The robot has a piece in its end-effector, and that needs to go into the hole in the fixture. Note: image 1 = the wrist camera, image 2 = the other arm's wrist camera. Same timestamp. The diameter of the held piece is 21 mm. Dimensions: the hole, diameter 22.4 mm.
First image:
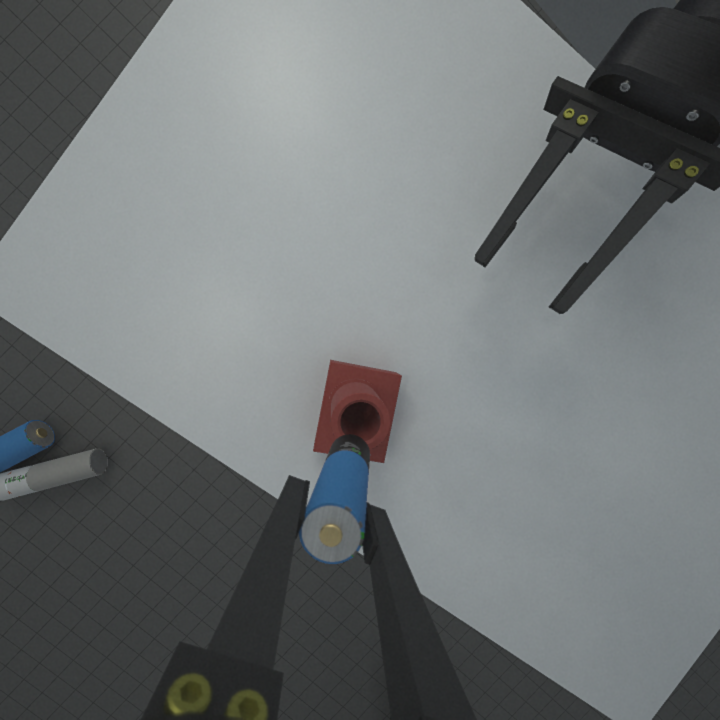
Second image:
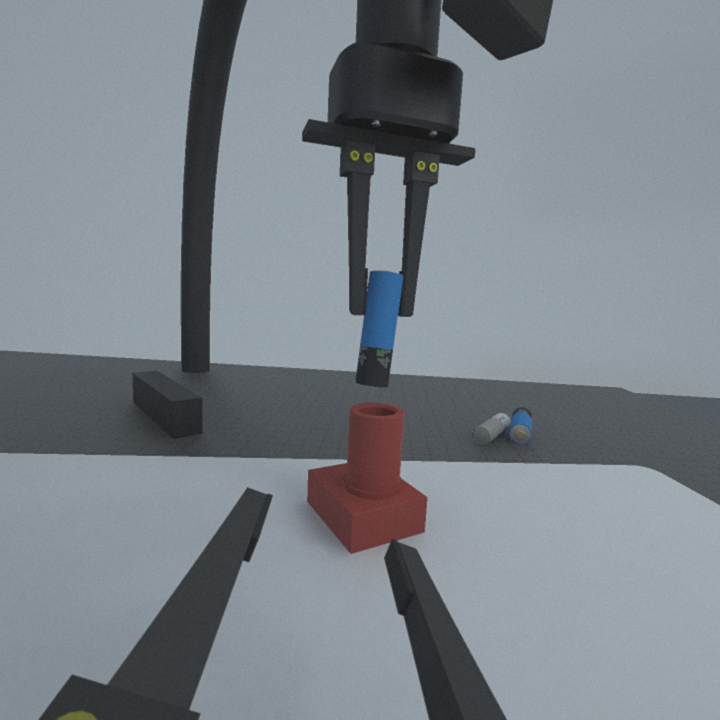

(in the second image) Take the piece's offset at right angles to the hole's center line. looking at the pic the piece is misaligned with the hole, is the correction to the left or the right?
to the right
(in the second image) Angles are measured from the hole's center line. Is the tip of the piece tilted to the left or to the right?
The tip is tilted to the left.
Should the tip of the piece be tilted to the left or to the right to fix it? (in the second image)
The tip should be tilted to the right.
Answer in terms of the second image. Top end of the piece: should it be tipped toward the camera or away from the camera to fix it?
toward
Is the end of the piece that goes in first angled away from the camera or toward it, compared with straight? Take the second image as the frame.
toward
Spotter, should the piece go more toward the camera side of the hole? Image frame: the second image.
Yes
